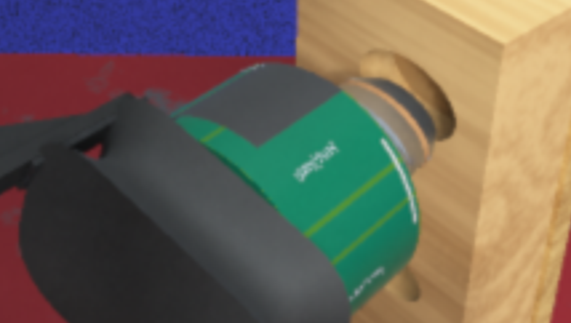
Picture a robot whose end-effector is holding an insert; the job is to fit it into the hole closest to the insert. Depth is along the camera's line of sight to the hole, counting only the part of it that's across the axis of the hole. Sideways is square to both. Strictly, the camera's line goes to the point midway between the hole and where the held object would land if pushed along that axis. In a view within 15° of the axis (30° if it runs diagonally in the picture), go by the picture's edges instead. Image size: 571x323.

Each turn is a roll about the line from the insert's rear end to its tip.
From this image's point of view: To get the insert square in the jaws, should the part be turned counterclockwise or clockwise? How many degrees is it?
Clockwise, 15°
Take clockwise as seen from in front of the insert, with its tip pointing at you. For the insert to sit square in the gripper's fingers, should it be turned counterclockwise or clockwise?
Counterclockwise
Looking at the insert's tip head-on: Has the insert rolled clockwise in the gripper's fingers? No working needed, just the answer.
Yes
